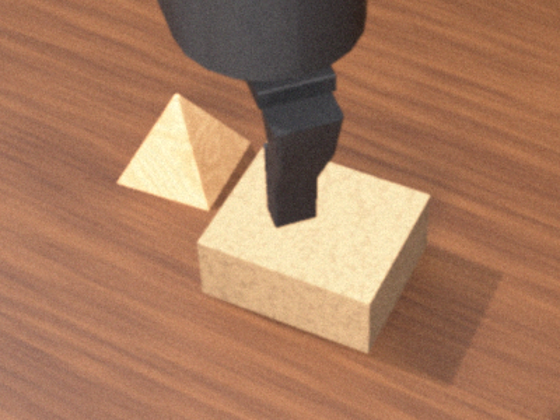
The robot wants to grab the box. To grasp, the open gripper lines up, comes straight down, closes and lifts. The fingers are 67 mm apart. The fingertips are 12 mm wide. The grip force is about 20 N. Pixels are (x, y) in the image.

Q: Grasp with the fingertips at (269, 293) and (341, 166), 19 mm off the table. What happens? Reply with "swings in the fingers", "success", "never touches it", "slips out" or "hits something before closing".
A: success
